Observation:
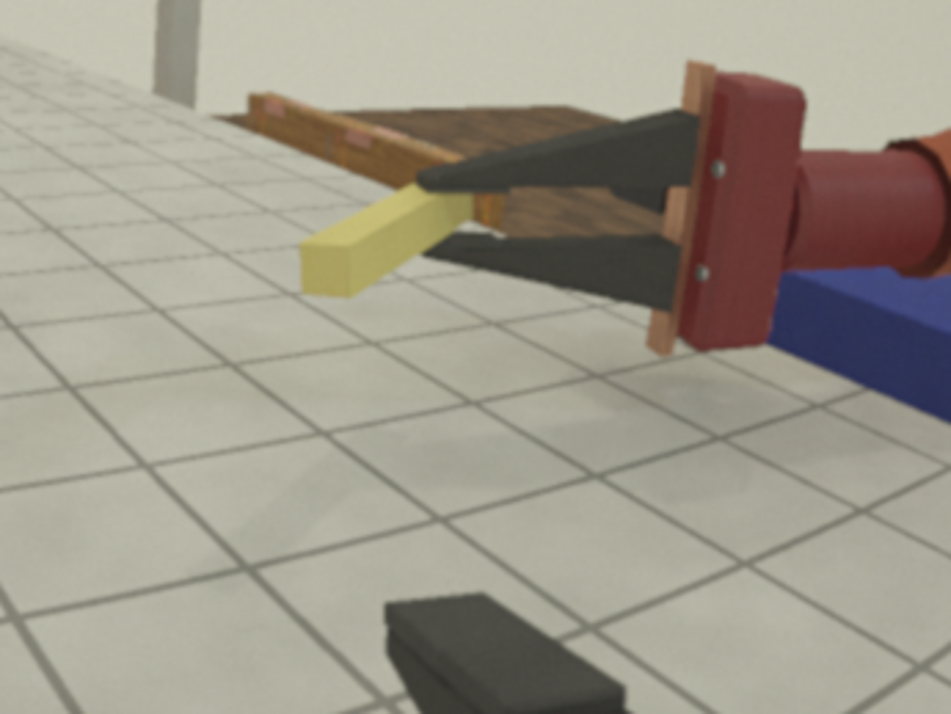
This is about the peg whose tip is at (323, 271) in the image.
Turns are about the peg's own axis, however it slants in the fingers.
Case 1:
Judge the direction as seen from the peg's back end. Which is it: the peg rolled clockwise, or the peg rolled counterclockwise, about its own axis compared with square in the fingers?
clockwise
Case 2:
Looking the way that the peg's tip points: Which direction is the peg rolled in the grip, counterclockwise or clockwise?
clockwise
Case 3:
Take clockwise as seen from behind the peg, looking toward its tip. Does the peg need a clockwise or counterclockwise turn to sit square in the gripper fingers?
counterclockwise
